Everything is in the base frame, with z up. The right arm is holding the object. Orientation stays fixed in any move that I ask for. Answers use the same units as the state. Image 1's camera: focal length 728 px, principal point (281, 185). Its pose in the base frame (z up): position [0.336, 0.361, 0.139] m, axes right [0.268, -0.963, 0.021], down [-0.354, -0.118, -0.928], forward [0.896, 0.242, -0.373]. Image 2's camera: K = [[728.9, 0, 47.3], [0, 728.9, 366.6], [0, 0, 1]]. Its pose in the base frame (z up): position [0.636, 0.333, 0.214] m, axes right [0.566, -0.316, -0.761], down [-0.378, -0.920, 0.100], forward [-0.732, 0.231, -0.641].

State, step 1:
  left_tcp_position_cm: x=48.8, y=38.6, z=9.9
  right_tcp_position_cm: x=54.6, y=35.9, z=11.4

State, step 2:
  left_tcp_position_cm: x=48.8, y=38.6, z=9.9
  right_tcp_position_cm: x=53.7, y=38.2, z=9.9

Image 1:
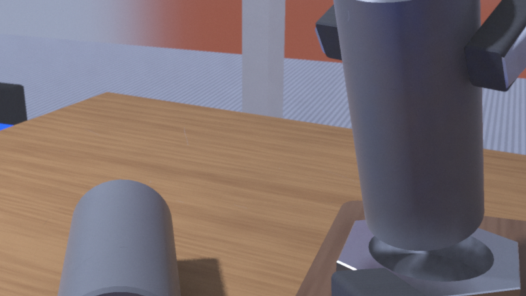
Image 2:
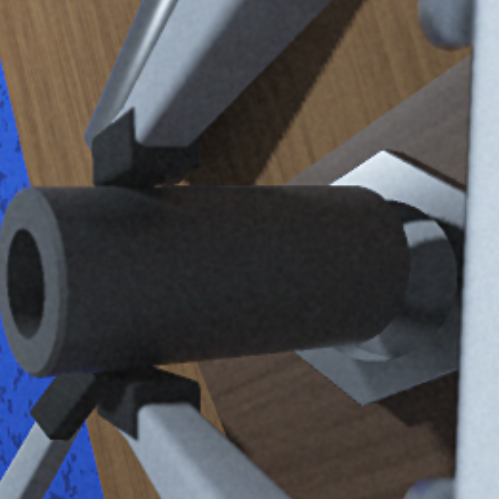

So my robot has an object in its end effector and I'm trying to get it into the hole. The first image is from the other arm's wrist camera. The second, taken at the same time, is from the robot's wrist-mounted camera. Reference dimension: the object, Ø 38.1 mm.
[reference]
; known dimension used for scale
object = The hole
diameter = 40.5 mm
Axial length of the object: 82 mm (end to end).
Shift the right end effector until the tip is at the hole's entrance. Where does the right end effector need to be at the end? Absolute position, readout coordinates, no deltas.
x=53.6, y=37.8, z=8.6
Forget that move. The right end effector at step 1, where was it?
x=54.6, y=35.9, z=11.4
